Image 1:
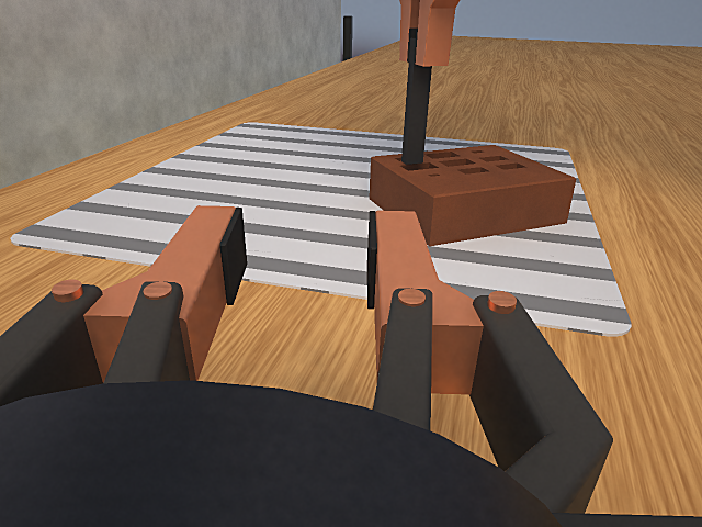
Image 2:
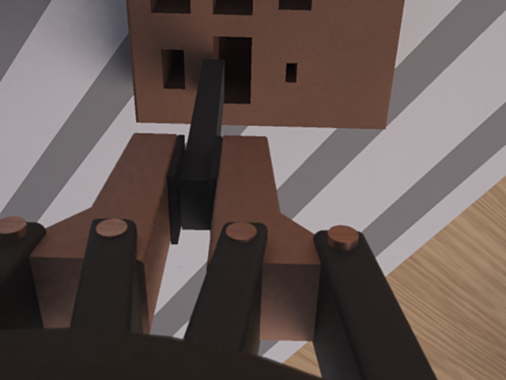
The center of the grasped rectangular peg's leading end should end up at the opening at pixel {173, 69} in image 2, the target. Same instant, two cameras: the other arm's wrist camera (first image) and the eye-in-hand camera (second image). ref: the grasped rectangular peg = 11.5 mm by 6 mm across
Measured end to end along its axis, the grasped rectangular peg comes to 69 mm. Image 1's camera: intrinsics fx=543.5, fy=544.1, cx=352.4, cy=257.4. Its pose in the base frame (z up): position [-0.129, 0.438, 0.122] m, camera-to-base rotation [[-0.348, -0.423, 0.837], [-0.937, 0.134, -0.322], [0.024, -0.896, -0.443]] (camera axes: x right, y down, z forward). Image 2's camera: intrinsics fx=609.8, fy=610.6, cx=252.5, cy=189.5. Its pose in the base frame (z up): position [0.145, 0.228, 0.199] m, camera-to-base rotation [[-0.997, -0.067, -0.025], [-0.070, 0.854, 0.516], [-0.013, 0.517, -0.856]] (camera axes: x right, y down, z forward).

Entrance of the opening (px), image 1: [405, 158]
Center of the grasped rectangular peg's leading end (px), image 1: [412, 162]
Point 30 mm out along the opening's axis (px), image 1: [408, 109]
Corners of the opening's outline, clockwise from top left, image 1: [394, 158], [411, 156], [416, 159], [399, 161]
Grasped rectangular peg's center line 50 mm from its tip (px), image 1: [419, 74]
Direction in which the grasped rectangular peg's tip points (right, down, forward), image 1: [-0.03, 0.89, 0.46]
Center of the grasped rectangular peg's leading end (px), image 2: [213, 78]
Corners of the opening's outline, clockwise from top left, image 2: [161, 49], [183, 49], [185, 89], [163, 88]
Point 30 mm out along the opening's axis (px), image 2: [158, 111]
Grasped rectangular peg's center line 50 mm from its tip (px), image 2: [202, 159]
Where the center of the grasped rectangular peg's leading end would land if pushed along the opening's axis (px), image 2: [214, 76]
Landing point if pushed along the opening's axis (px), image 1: [412, 164]
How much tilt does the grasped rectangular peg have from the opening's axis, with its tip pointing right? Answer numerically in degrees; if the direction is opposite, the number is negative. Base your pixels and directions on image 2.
-1
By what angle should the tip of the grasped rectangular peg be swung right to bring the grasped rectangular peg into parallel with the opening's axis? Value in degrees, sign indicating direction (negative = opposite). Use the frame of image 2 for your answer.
+1
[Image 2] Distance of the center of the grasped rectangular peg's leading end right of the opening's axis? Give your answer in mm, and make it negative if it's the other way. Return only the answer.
+12
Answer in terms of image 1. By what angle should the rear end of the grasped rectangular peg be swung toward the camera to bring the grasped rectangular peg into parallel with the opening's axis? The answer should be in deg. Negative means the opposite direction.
-1
